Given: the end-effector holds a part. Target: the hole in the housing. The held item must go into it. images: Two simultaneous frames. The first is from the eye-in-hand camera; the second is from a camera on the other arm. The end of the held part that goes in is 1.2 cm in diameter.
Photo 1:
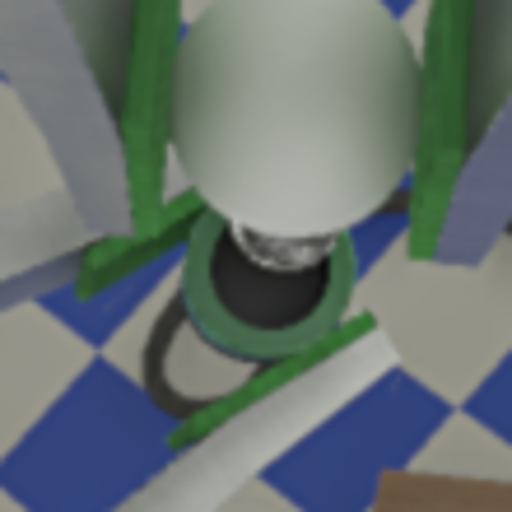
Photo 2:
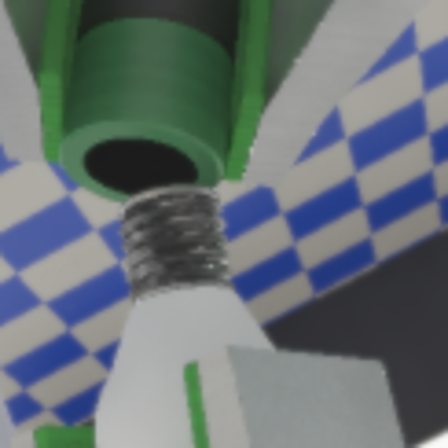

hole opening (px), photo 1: (270, 269)
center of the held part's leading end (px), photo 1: (285, 218)
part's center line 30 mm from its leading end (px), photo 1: (297, 86)
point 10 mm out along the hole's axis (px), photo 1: (277, 260)
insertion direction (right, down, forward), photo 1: [-0.07, -0.10, 0.99]
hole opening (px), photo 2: (140, 168)
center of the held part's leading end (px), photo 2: (168, 203)
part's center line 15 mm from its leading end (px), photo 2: (187, 331)
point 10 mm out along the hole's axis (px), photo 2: (129, 250)
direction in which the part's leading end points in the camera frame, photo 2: [-0.14, -0.97, 0.22]
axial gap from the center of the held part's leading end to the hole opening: 1.7 mm
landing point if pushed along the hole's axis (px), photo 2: (170, 190)
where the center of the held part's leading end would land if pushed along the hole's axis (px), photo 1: (284, 219)
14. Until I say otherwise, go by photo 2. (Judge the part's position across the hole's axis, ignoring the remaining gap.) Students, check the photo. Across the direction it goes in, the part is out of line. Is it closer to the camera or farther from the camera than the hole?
Farther
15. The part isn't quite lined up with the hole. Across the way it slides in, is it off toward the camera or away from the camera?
away
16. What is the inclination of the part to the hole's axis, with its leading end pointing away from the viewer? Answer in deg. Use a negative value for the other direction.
-6
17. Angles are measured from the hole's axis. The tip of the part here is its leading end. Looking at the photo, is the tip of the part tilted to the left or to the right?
To the left.
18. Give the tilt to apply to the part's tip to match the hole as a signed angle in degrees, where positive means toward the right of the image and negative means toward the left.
+15°
